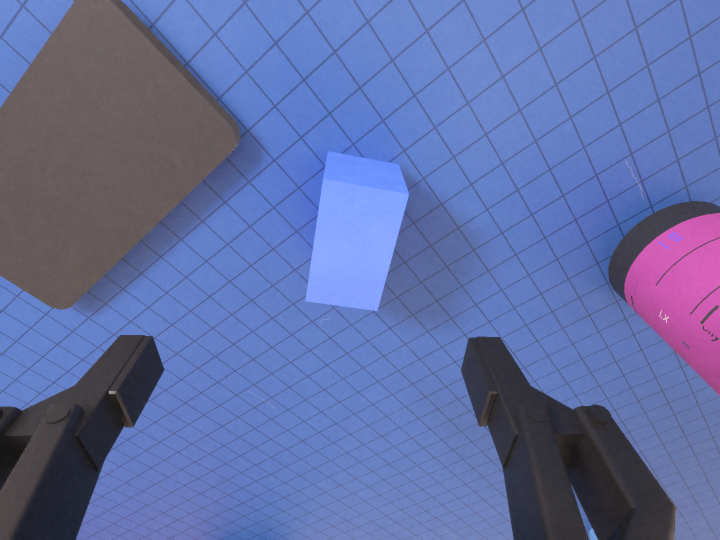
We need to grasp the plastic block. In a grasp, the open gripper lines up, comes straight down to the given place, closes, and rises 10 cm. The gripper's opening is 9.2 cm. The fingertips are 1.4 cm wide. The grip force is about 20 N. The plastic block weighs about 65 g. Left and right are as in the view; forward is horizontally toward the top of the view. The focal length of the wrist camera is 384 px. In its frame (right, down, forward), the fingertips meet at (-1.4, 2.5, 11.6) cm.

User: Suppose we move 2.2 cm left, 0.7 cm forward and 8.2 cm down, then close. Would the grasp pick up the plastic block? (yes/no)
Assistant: no

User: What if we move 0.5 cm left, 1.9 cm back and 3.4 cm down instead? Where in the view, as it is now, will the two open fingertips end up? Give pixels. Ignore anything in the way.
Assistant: (196, 327) and (424, 328)

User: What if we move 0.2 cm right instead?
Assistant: (167, 352) and (472, 353)

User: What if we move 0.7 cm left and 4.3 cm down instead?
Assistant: (186, 275) and (419, 277)

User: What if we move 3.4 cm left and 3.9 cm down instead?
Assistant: (113, 281) and (353, 283)
